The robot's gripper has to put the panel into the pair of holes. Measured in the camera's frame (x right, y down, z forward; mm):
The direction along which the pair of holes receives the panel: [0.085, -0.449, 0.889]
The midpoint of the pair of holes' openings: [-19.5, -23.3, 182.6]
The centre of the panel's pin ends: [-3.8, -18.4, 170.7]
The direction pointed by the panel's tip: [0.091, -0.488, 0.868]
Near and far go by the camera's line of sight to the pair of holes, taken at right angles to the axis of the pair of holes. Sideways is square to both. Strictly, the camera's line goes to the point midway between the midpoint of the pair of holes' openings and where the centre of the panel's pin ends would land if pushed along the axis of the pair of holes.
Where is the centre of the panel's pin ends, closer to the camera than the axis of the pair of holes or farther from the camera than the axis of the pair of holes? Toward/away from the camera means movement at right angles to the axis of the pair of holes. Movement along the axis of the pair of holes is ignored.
Closer

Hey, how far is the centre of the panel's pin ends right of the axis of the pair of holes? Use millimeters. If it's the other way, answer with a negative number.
15

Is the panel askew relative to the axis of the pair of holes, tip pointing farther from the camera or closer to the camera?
Closer
